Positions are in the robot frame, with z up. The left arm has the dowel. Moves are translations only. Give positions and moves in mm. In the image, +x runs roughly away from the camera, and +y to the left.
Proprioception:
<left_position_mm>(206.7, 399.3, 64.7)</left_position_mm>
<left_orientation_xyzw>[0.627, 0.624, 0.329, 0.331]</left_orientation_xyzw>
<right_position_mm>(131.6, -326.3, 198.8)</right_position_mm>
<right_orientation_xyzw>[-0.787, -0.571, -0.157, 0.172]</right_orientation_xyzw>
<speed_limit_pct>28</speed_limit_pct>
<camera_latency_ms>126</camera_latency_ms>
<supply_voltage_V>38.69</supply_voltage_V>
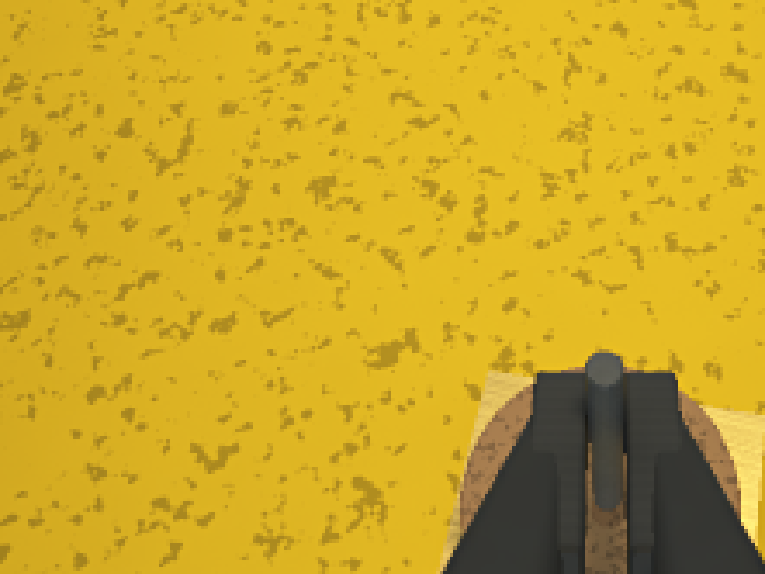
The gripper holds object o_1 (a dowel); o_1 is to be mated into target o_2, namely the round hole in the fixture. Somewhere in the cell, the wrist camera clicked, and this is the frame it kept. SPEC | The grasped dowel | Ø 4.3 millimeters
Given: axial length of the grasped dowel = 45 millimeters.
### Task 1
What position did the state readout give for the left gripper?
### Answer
(206.7, 399.3, 64.7)
